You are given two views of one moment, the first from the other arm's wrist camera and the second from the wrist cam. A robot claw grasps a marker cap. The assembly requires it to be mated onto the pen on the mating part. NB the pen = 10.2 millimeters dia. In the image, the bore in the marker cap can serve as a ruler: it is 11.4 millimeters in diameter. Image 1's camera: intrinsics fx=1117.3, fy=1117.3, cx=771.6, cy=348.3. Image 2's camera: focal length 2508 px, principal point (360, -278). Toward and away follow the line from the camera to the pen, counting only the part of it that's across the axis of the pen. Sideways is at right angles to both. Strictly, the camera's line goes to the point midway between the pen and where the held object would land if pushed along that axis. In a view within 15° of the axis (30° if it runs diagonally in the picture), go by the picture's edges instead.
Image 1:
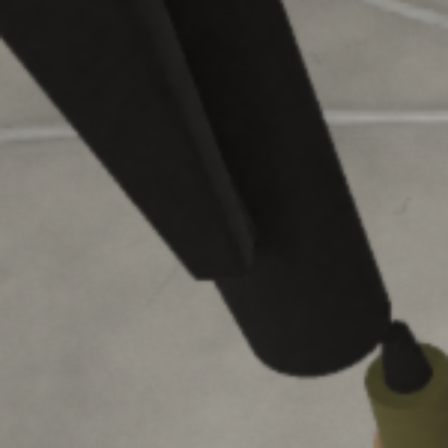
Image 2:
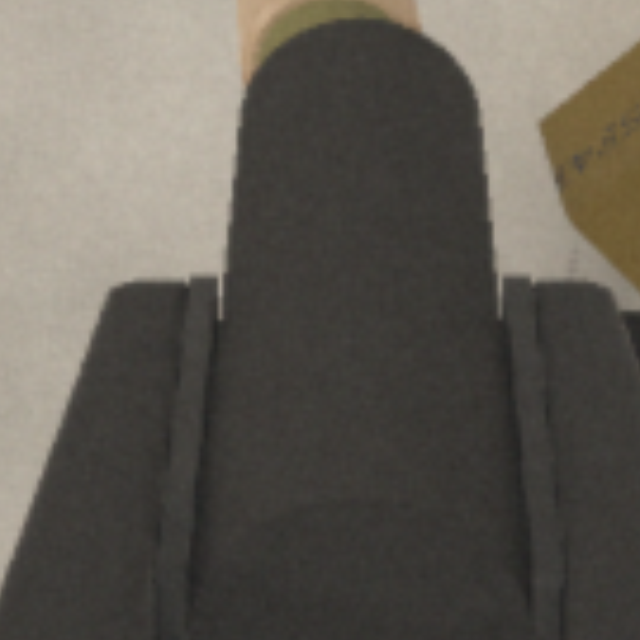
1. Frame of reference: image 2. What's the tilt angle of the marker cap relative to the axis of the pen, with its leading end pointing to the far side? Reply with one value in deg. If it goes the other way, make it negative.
1
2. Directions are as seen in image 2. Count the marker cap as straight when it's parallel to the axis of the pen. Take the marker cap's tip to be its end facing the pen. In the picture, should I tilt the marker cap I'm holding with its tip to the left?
Yes
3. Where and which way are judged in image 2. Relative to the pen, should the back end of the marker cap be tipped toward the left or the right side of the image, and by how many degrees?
Toward the right side, 4 degrees
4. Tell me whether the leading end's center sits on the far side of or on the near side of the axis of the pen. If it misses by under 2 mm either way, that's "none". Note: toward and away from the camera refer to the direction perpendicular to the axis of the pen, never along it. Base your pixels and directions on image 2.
near side
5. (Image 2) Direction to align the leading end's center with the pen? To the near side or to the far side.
far side
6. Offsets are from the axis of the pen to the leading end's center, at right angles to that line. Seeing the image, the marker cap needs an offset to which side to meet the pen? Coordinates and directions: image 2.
The left
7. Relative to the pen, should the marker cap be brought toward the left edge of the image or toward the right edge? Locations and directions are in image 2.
It should be brought toward the left edge.
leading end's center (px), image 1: (321, 321)
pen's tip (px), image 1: (394, 331)
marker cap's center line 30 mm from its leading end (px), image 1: (217, 95)
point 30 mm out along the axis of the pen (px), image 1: (317, 96)
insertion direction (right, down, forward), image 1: [-0.05, 0.63, 0.78]
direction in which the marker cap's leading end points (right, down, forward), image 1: [-0.06, 0.57, 0.82]
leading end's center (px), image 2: (360, 125)
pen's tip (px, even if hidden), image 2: (355, 205)
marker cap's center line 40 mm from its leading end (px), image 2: (360, 571)
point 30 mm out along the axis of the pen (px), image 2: (402, 520)
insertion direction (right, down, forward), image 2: [-0.08, -0.32, 0.95]
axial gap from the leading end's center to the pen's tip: 2.5 mm
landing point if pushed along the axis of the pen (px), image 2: (357, 105)
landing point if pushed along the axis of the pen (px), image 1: (327, 337)
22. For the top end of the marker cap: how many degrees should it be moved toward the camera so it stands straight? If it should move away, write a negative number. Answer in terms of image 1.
-4°
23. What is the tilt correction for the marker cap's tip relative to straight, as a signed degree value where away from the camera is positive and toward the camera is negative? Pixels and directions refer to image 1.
-4°
